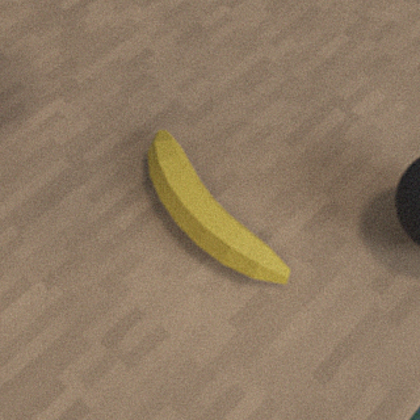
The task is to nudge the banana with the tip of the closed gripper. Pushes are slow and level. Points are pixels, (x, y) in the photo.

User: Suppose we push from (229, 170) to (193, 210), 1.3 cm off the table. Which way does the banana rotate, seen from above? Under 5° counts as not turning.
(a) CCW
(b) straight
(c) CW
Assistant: a
